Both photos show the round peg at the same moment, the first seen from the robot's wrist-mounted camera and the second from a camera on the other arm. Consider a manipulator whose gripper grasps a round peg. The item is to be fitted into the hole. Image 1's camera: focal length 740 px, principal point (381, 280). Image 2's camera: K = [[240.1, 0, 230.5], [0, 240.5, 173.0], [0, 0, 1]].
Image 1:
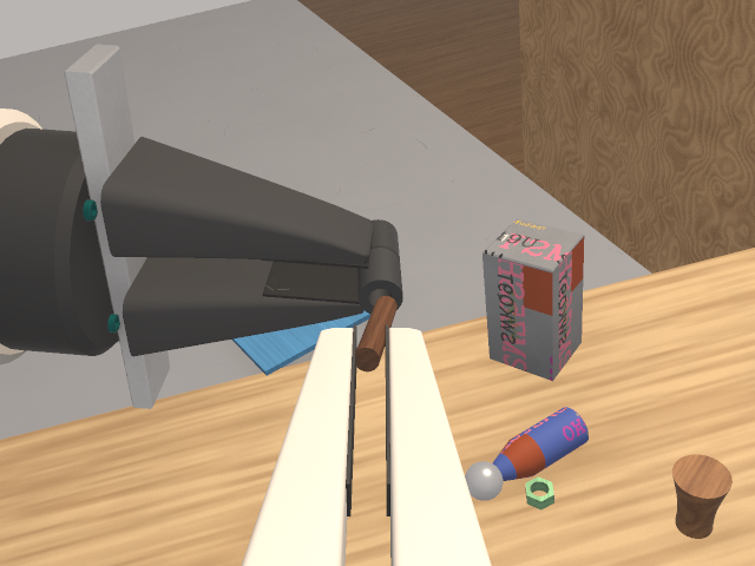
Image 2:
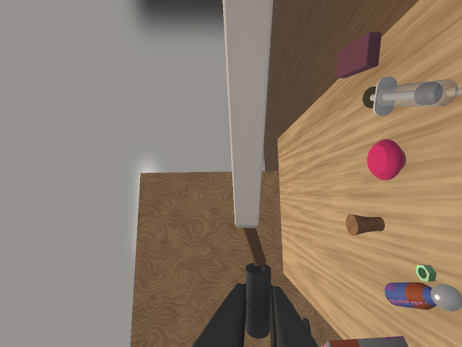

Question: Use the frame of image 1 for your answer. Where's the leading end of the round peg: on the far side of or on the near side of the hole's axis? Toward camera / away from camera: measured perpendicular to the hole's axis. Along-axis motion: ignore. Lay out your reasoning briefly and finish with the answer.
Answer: Image 1: tip at (386, 306), hole at (380, 298)
Image 2: tip at (260, 262), hole at (258, 268)
Let g be the gap along the axis, d the offset away from image 1's camera, and s the offset to the right in image 1
s ≈ 1.2 mm
In image 1 it looks 2.0 mm out along the axis: 0.6 g + 0.8 d = 2.0
In image 2 it looks 2.5 mm out along the axis: 0.89 g + 0.04 d + 0.45 s = 2.5
Solving: g = 2.2 mm, d = 0.9 mm
Answer: far side

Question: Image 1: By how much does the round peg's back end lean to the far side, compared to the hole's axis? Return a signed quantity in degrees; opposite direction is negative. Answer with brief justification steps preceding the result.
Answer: Tip at (386, 306)
30 mm back along its center line: (367, 358)
If it were straight, that would be at (390, 394)
The difference has a component of 31.9 px to the near side
At about 3.6 px/mm, that's 31.9 / 3.6 = 8.9 mm
Its back end leans asin(8.9 / 30) = 17° that way, so its tip points to the far side
Answer: -17

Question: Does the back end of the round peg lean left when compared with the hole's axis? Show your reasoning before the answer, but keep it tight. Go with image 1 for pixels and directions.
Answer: Tip at (386, 306)
30 mm back along its center line: (367, 358)
If it were straight, that would be at (390, 394)
The difference has a component of 21.7 px left
At about 4.89 px/mm, that's 21.7 / 4.89 = 4.4 mm
Its back end leans asin(4.4 / 30) = 8° that way, so its tip points right
Answer: yes
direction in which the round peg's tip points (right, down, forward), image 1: [0.13, -0.32, 0.94]
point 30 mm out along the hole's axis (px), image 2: (259, 199)
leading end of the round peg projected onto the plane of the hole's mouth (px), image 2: (260, 267)
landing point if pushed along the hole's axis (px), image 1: (385, 300)
